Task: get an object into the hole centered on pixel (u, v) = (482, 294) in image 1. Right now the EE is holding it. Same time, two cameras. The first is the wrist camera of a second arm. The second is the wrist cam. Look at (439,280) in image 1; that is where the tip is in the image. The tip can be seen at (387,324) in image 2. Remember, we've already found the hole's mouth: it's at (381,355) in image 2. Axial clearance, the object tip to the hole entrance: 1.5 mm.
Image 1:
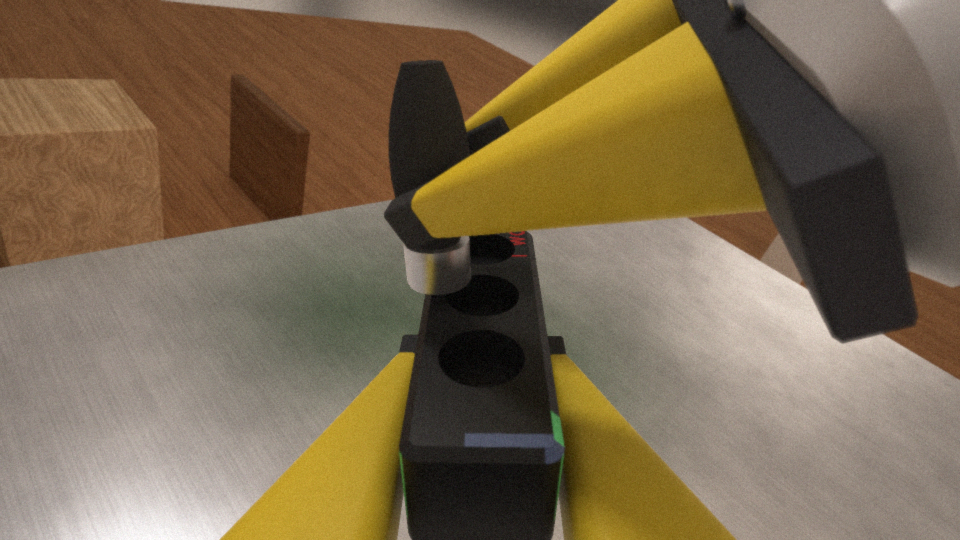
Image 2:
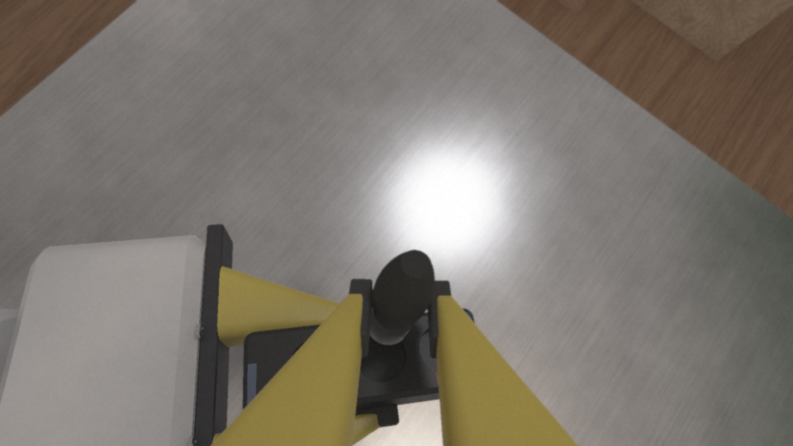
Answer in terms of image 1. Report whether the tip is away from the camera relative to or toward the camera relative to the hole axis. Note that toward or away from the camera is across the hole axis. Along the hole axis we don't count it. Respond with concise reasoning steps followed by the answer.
Tip at (439,280), hole at (482,294)
Gap along the axis ≈ 1.5 mm
Pushed straight in, it lands at (439,286)
Its miss has a component of 9.0 px away from the camera
Scale that way ≈ 2.57 px/mm
Offset = 9.0 / 2.57 = 3.5 mm
=> away
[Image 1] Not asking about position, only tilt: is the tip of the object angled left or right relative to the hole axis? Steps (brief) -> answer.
Tip at (439,280)
30 mm back along its center line: (428,142)
If it were straight, that would be at (434,146)
The difference has a component of 6.3 px left
At about 5.24 px/mm, that's 6.3 / 5.24 = 1.2 mm
Its rear end leans asin(1.2 / 30) = 2° that way, so its tip points right
=> right
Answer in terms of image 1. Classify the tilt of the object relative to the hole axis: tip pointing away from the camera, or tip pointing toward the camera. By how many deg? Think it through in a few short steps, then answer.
Tip at (439,280)
30 mm back along its center line: (428,142)
If it were straight, that would be at (434,146)
The difference has a component of 5.0 px away from the camera
At about 1.73 px/mm, that's 5.0 / 1.73 = 2.9 mm
Its rear end leans asin(2.9 / 30) = 6° that way, so its tip points toward the camera
=> 6° toward
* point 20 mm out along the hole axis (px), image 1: (483,209)
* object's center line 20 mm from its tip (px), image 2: (398,301)
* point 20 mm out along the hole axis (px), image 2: (385,341)
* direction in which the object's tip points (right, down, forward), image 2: [-0.17, 0.51, 0.84]
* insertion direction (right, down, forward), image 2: [-0.08, 0.47, 0.88]
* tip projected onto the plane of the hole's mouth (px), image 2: (387,325)
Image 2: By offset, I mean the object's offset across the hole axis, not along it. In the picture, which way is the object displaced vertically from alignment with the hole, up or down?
Up
